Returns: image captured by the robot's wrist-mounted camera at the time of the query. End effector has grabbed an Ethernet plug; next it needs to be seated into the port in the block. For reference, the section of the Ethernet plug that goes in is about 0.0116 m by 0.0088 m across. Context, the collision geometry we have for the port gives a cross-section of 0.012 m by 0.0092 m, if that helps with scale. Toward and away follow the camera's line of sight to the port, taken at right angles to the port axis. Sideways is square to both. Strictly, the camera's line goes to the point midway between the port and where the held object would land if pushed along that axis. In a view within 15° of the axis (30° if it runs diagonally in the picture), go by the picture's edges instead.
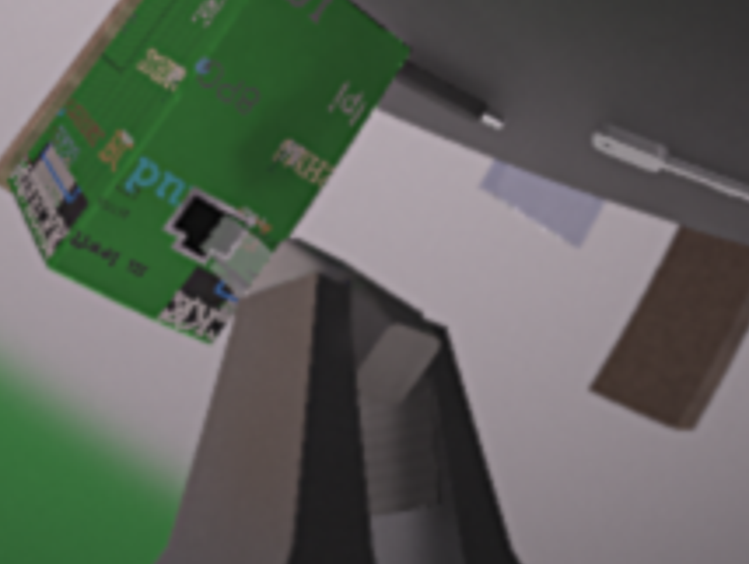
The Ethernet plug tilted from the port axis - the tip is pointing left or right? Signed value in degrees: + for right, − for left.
-1
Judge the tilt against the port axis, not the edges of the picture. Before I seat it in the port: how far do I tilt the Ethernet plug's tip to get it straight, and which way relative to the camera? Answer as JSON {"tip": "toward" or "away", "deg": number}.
{"tip": "away", "deg": 2}
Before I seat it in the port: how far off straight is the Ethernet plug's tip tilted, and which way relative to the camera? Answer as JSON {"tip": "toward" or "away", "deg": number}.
{"tip": "toward", "deg": 2}
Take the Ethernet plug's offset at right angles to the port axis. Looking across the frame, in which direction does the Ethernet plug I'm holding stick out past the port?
To the right.
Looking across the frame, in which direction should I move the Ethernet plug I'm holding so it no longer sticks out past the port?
To the left.
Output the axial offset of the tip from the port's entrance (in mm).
11 mm
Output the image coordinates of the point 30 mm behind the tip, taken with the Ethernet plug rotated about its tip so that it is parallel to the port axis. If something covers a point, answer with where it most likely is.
(349, 335)
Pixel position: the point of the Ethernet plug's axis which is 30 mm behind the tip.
(356, 338)
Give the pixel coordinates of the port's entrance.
(210, 225)
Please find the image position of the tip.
(241, 244)
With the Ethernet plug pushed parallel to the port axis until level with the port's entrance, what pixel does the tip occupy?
(212, 218)
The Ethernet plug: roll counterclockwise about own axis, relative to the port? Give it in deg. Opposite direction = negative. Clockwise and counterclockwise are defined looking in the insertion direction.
0
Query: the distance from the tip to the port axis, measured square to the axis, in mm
1 mm
